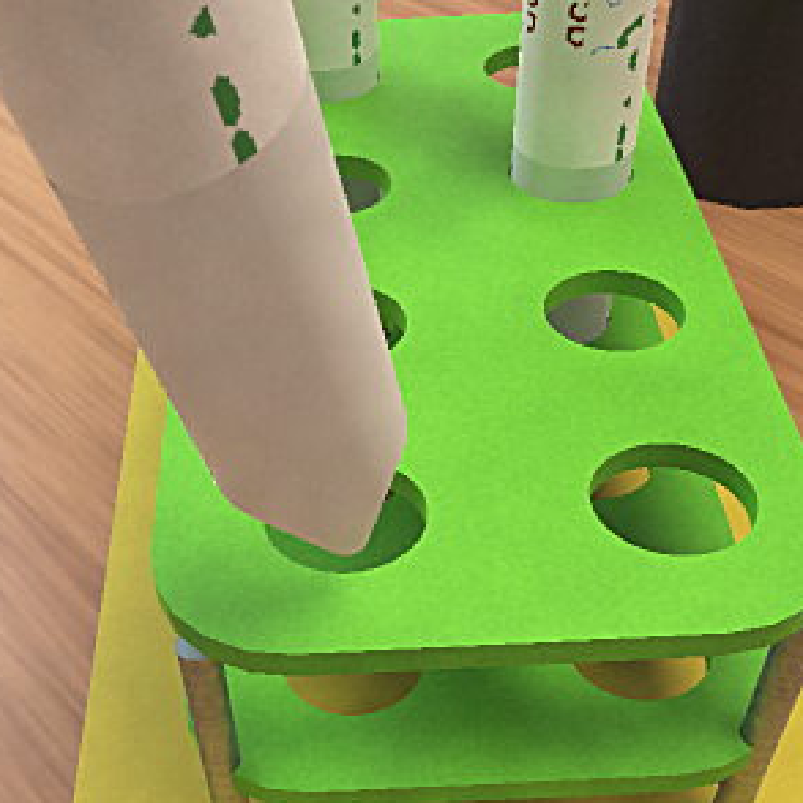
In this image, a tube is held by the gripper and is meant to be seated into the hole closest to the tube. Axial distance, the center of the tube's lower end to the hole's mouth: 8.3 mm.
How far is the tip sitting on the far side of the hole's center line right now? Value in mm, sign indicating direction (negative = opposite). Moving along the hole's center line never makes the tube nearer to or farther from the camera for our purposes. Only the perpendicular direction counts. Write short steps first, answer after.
Tip at (347, 536), hole at (345, 513)
Gap along the axis ≈ 8.3 mm
Pushed straight in, it lands at (350, 590)
Its miss has a component of 76.8 px nearer to the camera
Scale that way ≈ 6.13 px/mm
Offset = 76.8 / 6.13 = 12.5 mm
Answer: -12.5
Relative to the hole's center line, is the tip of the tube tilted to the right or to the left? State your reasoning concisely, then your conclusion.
Tip at (347, 536)
50 mm back along its center line: (188, 150)
If it were straight, that would be at (322, 47)
The difference has a component of 134.7 px to the left
At about 14.01 px/mm, that's 134.7 / 14.01 = 9.6 mm
Its tail end leans asin(9.6 / 50) = 11° that way, so its tip points to the right
Answer: right
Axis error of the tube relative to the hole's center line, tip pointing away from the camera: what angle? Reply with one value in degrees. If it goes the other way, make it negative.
12
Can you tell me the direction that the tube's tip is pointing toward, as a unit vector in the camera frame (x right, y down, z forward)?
[0.22, 0.45, 0.86]
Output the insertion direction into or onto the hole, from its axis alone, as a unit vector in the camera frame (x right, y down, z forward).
[0.04, 0.65, 0.76]
